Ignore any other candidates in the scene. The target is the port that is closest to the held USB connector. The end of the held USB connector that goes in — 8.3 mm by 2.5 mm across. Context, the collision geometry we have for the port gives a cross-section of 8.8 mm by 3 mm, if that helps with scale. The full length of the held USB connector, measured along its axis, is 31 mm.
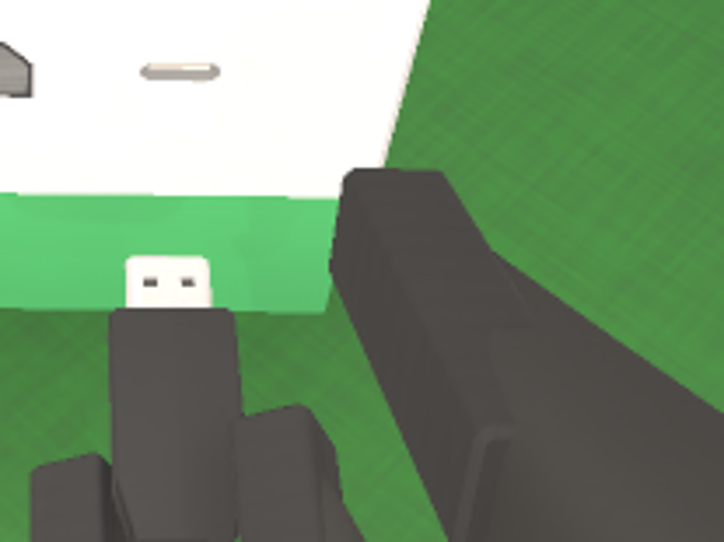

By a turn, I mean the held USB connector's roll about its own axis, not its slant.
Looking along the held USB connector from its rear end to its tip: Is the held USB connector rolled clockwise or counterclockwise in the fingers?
Clockwise

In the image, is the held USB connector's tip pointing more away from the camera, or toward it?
Away

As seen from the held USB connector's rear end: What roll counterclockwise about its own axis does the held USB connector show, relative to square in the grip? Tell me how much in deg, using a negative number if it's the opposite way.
-25.9
